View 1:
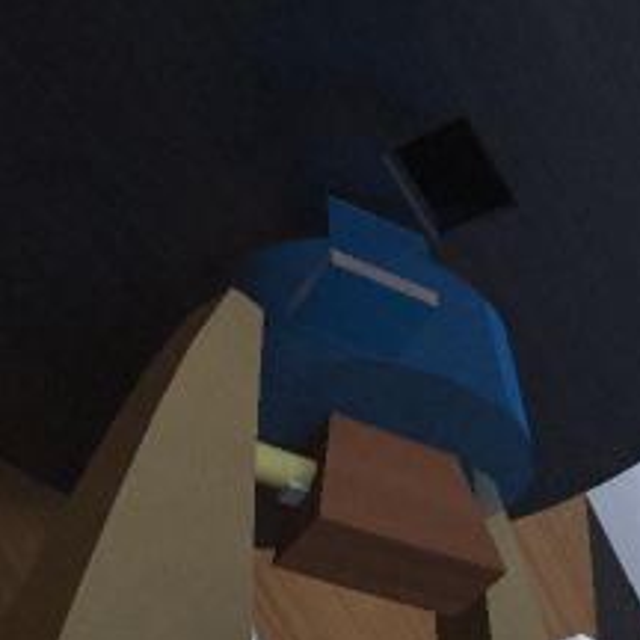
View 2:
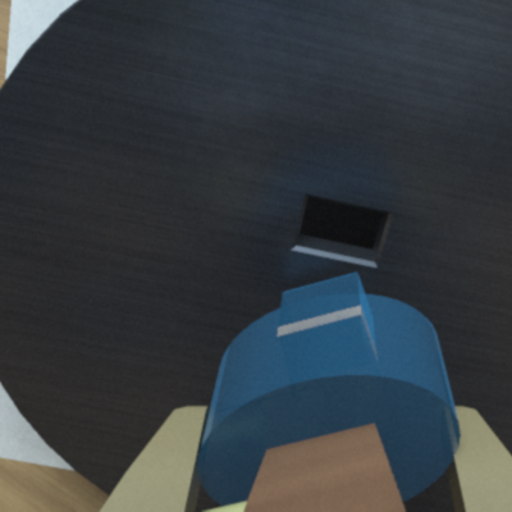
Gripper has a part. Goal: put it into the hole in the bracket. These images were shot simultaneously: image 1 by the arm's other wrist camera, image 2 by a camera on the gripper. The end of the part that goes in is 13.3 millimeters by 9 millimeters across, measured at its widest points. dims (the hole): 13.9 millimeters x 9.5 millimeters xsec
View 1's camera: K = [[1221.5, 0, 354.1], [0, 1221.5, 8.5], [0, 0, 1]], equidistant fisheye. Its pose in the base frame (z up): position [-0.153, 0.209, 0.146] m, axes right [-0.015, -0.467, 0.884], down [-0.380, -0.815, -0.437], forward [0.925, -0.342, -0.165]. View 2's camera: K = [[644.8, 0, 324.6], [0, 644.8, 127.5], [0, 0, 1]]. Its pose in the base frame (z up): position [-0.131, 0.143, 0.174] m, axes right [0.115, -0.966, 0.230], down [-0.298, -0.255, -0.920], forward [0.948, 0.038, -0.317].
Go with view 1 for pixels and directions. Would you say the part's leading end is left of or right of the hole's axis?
left
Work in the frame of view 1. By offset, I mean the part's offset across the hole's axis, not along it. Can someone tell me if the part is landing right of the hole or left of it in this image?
It's landing left of it.
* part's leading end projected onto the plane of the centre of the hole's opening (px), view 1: (354, 229)
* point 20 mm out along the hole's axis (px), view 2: (345, 300)
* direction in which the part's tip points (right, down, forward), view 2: [0.01, -0.33, 0.94]
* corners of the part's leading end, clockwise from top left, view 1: (328, 194), (422, 236), (382, 285), (290, 246)
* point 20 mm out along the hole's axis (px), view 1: (477, 297)
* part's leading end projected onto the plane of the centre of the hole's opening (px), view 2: (327, 295)
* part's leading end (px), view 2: (327, 302)
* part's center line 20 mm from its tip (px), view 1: (369, 362)
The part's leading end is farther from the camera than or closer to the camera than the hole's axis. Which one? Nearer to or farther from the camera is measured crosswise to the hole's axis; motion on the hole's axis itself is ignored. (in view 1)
farther
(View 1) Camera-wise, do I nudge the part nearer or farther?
nearer
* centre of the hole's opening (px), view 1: (450, 181)
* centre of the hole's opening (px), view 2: (342, 231)
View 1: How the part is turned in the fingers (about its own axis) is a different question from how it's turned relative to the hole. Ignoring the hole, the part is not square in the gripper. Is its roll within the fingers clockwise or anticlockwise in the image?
Anticlockwise
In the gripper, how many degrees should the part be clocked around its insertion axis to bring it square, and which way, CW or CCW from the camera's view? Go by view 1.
18° CW
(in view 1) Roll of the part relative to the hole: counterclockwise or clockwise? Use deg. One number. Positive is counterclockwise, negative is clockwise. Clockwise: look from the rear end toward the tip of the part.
31
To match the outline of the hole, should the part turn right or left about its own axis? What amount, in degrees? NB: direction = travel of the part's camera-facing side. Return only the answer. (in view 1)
31 degrees right
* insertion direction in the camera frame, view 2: [0.00, -0.33, 0.95]
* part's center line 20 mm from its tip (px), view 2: (327, 384)
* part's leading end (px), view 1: (356, 241)
